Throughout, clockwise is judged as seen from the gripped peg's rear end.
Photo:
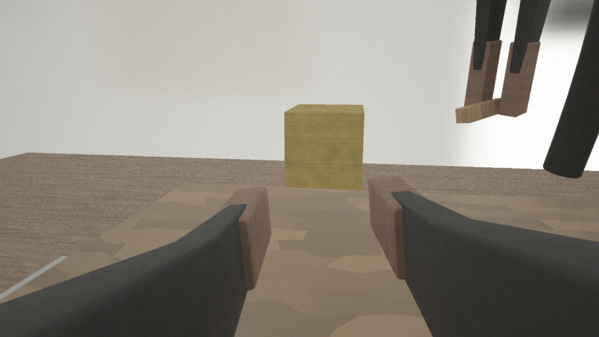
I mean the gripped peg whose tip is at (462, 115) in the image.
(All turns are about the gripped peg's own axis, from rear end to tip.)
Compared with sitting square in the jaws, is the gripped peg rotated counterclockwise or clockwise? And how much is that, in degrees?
12° clockwise

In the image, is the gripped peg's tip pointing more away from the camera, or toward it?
toward

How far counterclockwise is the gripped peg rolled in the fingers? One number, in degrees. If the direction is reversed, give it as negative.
-12
